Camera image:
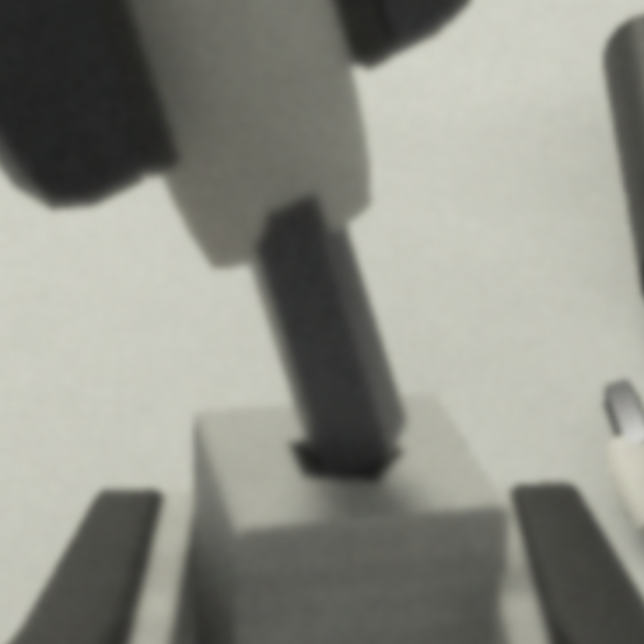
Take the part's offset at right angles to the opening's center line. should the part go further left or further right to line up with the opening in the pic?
further left
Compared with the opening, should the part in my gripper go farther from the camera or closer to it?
It should go farther from the camera.
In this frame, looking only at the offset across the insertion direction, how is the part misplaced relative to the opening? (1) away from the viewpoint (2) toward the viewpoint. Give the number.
2
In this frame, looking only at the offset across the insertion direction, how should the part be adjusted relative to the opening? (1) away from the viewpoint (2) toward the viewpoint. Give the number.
1
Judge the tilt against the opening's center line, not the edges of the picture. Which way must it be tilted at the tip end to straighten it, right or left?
left
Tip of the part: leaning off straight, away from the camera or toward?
Away
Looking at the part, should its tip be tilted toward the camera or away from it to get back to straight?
toward
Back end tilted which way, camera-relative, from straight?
Toward the camera.
